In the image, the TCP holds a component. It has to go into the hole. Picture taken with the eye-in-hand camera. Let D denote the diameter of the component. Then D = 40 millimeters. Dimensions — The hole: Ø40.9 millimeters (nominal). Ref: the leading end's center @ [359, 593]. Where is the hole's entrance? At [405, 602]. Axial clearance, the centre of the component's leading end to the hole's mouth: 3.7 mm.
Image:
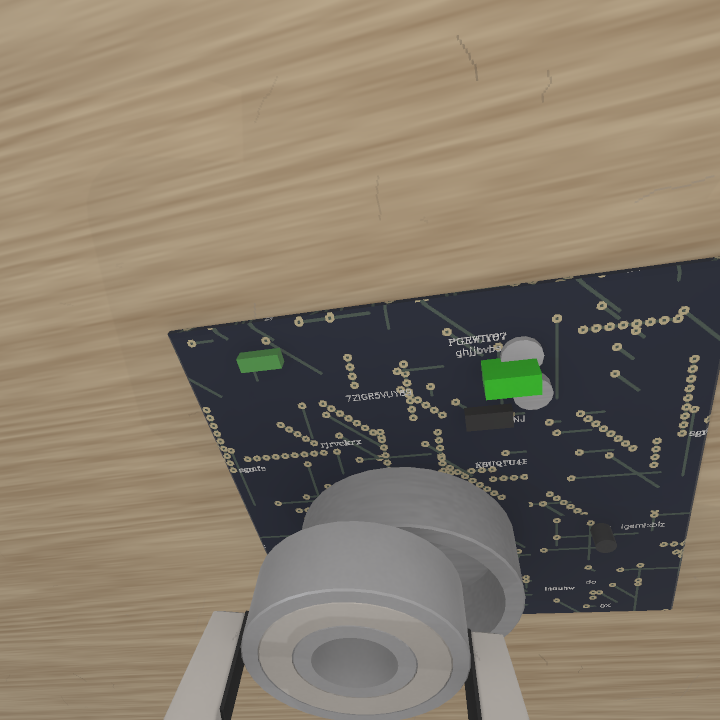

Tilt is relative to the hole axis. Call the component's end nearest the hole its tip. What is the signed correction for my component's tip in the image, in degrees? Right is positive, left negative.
2°
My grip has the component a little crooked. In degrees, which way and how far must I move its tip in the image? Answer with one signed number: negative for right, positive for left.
-2°
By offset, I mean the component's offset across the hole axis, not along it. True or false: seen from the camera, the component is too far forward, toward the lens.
True
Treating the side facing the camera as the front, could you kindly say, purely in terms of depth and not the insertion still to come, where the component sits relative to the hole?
In front of it
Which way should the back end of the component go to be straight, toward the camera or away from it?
Away from the camera, by 3°.
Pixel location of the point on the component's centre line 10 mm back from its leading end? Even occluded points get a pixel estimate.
[355, 642]
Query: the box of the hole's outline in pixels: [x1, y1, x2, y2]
[309, 539, 505, 654]
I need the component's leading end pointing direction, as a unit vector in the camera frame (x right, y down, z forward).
[0.06, -0.51, 0.86]
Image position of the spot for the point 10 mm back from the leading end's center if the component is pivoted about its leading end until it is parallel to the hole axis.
[354, 643]
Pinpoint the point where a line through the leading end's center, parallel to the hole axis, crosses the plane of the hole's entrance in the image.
[360, 576]
